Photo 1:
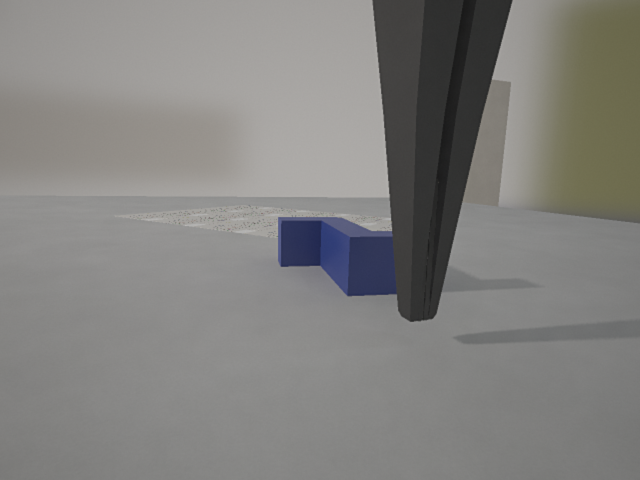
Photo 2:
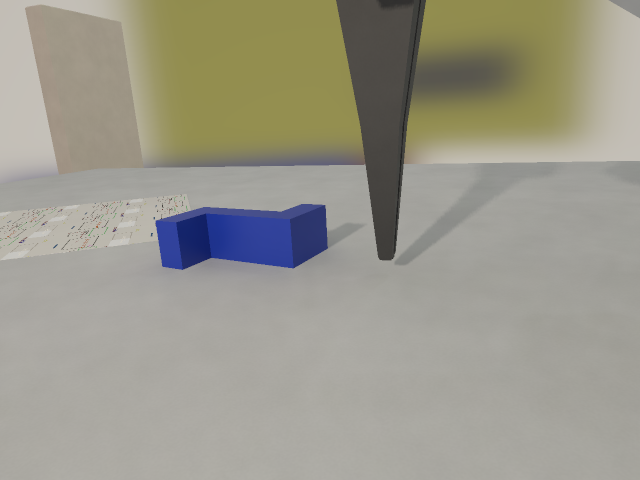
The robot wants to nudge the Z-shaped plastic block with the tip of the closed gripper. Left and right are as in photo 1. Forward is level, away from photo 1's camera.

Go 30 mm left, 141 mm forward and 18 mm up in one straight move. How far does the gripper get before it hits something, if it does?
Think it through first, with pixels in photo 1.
Path of the gripper's tip: (416, 317) to (322, 214)
Height above the table: 8 mm to 26 mm
After 45 mm, a finger hits the Z-shaped plastic block at (380, 236).
Answer: About 45 mm
